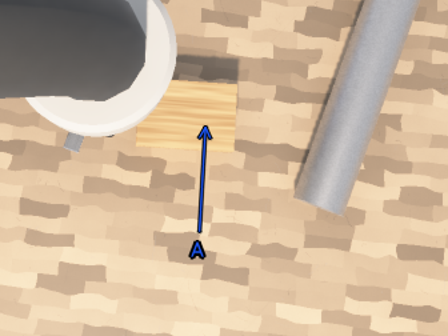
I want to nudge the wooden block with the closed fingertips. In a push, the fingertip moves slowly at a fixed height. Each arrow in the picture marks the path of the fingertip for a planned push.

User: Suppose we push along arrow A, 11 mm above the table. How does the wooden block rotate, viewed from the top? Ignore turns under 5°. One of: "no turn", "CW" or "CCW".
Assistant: CCW
